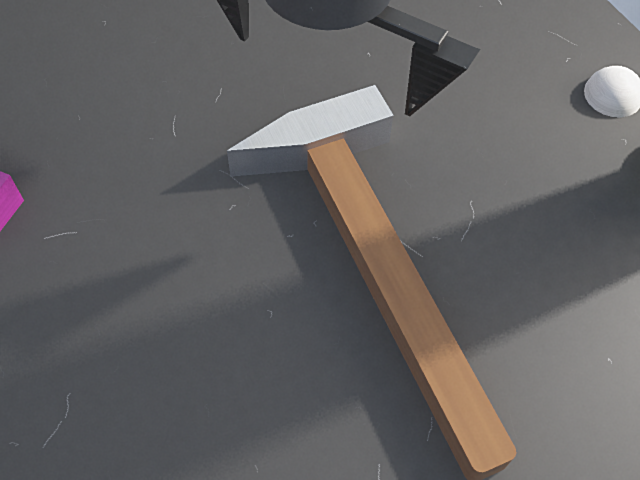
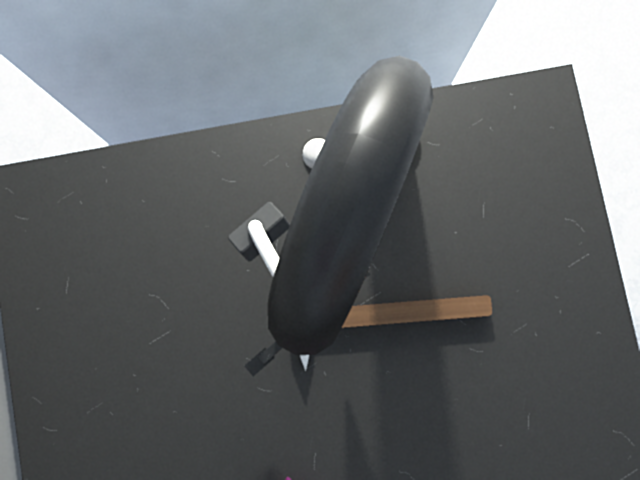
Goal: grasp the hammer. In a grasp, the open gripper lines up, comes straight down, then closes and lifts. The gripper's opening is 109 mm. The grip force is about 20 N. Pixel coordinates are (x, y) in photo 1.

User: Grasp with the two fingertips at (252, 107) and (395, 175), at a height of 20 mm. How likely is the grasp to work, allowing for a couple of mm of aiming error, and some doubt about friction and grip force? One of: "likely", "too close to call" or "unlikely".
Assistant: too close to call
